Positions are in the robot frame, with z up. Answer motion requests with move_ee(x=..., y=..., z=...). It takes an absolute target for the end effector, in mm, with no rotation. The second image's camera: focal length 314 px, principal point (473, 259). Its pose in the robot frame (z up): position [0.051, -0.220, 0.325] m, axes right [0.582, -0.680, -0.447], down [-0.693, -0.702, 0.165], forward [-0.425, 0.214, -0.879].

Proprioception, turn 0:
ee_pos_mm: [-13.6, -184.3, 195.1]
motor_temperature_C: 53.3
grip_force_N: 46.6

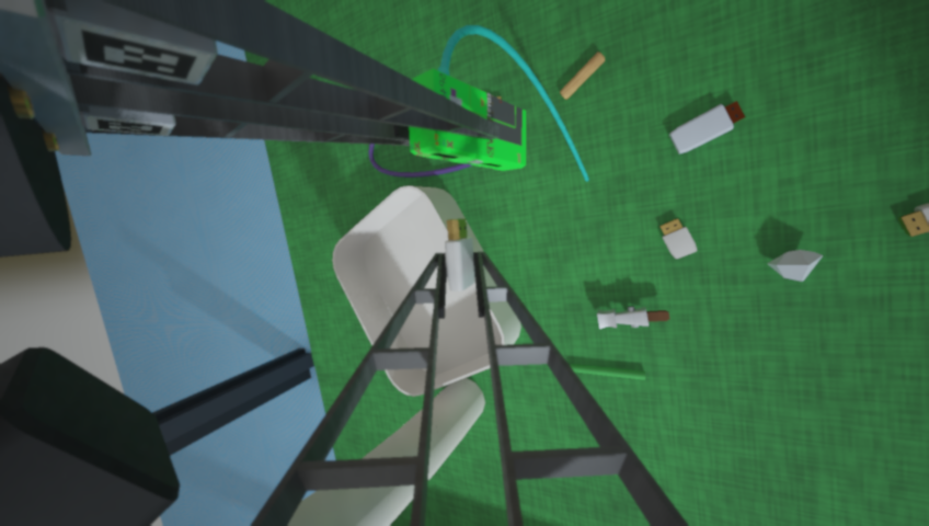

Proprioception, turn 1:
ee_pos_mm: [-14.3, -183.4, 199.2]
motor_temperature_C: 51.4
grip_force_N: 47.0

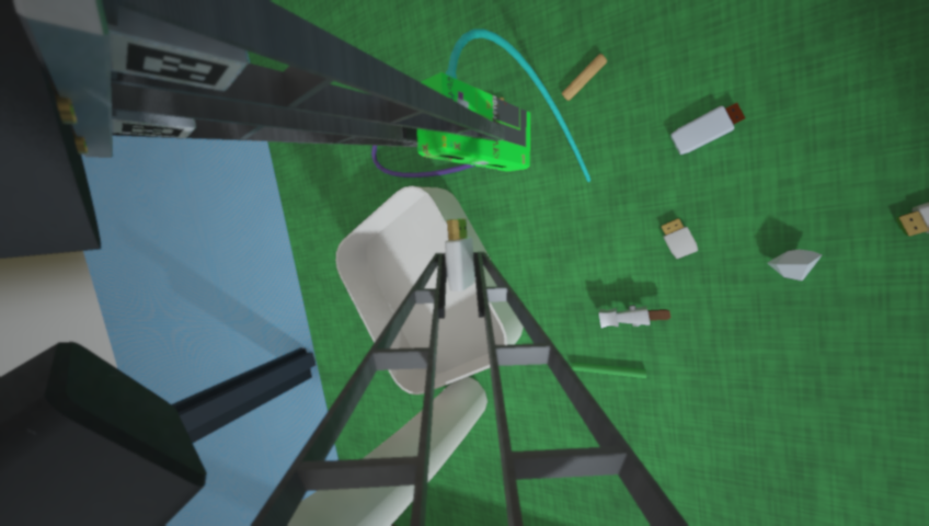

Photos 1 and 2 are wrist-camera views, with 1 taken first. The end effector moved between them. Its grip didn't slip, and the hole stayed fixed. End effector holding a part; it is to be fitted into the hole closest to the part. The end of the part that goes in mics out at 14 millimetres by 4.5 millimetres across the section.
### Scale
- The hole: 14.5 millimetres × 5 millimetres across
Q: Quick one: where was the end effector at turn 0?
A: [-13.6, -184.3, 195.1]
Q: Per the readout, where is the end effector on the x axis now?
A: -14.3 mm
